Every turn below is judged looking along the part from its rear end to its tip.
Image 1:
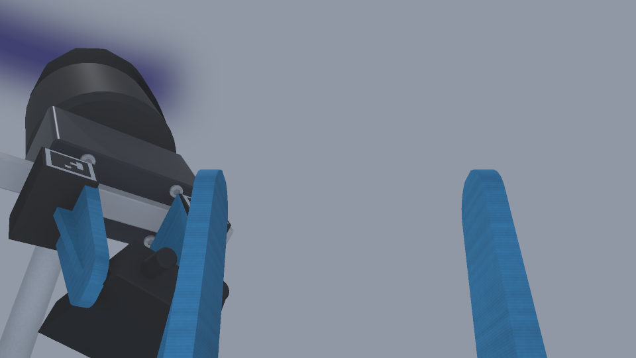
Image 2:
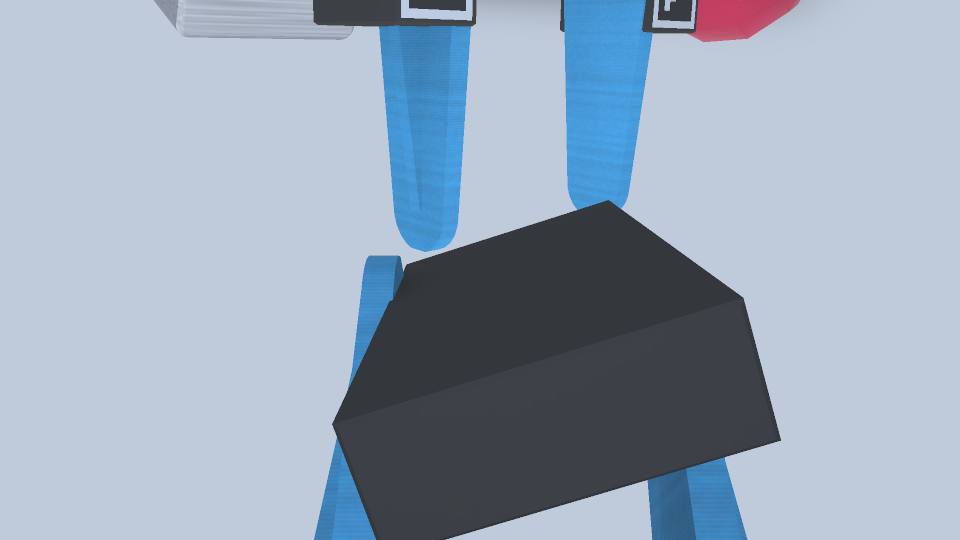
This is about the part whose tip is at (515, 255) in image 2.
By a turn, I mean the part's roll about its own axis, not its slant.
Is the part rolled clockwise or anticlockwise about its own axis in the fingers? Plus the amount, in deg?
18 degrees anticlockwise
